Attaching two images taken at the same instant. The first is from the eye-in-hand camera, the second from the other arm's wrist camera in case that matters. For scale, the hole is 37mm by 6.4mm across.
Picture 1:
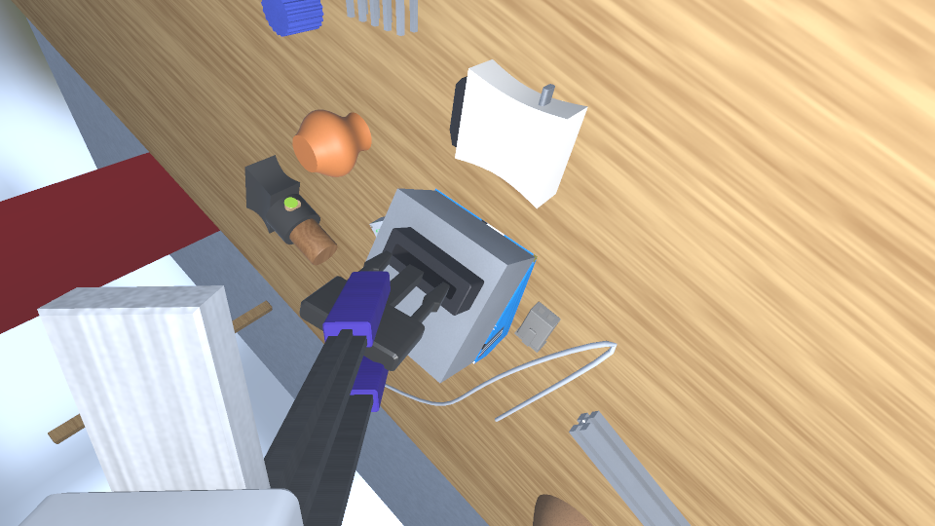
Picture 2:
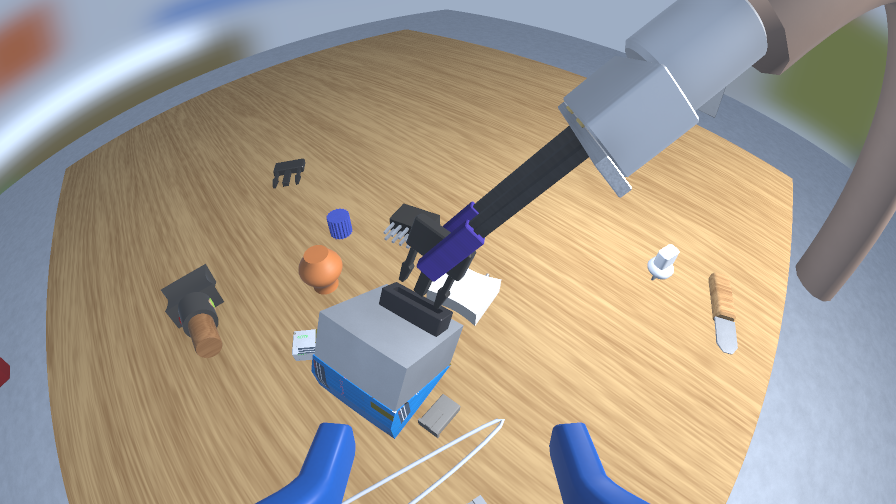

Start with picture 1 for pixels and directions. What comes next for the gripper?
Tilt the held part's rear end 19° up in the image, pivoting on its leading end. Then guide it straight in.
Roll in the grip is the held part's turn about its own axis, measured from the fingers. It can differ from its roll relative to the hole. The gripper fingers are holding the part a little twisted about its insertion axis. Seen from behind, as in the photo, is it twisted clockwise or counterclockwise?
Clockwise
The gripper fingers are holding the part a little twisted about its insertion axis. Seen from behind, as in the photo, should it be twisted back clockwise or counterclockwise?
Counterclockwise
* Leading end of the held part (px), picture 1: x=415, y=272
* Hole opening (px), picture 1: x=422, y=270
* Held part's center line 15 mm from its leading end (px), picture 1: x=398, y=288
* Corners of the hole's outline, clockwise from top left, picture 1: x=396, y=242, x=457, y=288, x=450, y=300, x=391, y=254
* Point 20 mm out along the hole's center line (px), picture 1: x=395, y=277
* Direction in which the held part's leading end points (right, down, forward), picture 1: [0.38, -0.42, 0.82]
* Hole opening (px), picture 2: x=417, y=299
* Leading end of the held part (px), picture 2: x=419, y=292
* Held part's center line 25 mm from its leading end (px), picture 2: x=431, y=264
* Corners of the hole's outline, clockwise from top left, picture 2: x=392, y=288, x=397, y=286, x=443, y=310, x=438, y=314
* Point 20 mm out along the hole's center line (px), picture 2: x=424, y=272
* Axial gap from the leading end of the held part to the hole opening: 5.9 mm
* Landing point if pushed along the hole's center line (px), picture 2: x=417, y=299
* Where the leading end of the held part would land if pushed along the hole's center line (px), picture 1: x=423, y=270
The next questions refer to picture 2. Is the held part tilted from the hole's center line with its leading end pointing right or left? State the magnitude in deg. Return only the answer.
6° left
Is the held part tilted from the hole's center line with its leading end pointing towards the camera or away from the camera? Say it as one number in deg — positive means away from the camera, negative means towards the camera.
+18
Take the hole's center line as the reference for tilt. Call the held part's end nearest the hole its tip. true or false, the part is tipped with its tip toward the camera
false
